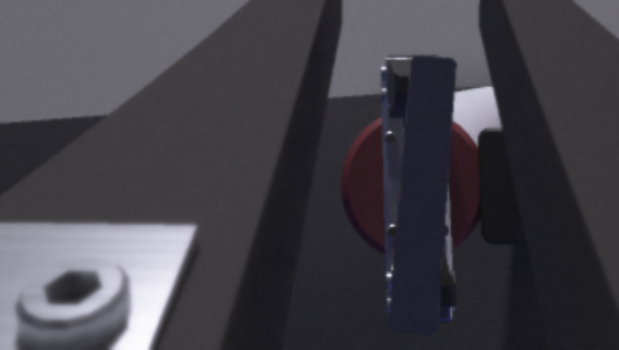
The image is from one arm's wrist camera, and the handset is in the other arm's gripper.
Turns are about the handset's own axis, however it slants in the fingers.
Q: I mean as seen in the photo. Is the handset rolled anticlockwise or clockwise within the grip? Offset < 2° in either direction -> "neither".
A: Clockwise
